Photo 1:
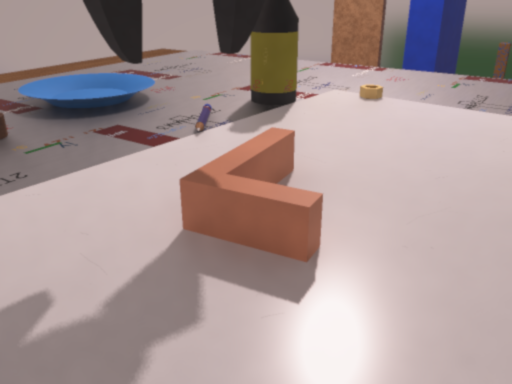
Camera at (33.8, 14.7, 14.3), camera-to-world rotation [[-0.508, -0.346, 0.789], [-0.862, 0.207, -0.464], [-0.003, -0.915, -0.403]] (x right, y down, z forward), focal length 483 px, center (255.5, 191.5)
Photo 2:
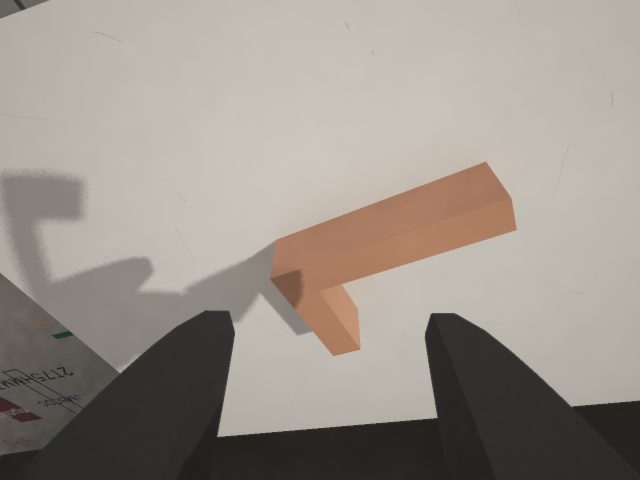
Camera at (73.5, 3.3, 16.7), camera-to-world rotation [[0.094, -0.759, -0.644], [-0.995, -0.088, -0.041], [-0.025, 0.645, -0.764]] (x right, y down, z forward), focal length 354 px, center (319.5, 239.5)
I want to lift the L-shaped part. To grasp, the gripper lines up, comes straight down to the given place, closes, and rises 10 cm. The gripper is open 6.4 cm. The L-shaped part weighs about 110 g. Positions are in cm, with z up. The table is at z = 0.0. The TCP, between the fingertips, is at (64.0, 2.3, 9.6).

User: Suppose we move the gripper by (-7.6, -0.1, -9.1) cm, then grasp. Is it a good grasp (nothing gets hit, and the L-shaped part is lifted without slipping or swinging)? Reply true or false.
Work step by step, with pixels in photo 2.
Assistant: Open fingertips: (270, 279) and (367, 280)
Their height above the table: 0.6 cm
Way in: clear.
The fingers overlap it by 2.8 cm from their tips.
Width at the pads: 3.3 cm
Once gripped, the pads press on it head-on.
Weight: about 110 g
Center of mass: (360, 262), 3.7 cm horizontally from the middle of where it's gripped
The pads can hold that.
Answer: true
